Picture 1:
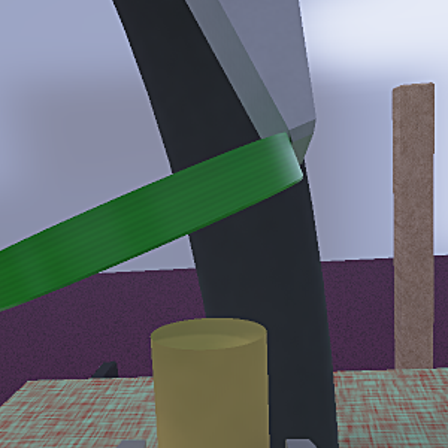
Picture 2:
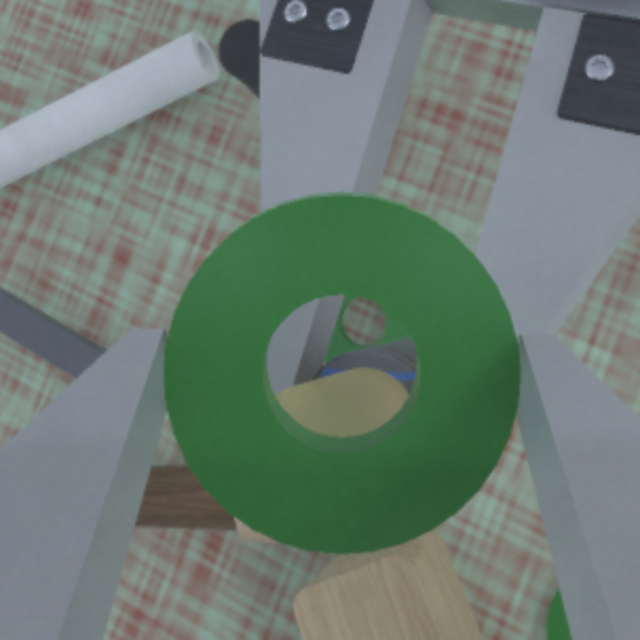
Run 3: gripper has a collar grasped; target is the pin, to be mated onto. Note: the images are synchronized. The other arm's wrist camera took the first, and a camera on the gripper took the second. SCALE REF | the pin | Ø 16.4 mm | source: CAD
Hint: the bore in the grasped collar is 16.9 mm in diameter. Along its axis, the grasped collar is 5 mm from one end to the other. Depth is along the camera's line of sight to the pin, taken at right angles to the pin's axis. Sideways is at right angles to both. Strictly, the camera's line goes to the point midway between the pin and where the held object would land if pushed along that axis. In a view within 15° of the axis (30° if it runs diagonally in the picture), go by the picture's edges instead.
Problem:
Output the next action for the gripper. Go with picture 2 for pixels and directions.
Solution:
Swing the collar's rear end 15.2° up in the image and 14.6° farther from the camera, pivoting on its leading end. Move the collar 8 mm down in the image and 14 mm farther from the camera. Then push it straight on.
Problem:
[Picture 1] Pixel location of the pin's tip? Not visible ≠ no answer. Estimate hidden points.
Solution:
(208, 332)
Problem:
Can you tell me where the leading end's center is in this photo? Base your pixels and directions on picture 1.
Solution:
(149, 244)
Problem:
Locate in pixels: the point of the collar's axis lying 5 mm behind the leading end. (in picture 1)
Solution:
(131, 203)
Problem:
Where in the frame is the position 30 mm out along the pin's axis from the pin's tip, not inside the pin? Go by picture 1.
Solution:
(198, 112)
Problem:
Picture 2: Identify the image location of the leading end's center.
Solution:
(341, 361)
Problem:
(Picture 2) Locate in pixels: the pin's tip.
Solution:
(308, 451)
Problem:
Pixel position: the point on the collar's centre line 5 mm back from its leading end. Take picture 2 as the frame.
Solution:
(341, 373)
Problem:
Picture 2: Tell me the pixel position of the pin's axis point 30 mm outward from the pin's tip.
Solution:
(198, 503)
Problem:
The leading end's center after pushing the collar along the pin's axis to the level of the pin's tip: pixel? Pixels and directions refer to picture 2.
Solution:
(380, 351)
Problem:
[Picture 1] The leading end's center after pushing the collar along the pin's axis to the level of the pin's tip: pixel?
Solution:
(157, 368)
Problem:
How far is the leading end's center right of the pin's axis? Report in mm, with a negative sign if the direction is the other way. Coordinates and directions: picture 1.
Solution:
-7
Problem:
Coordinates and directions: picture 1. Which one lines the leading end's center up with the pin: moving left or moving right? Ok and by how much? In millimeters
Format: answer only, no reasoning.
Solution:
7 mm right
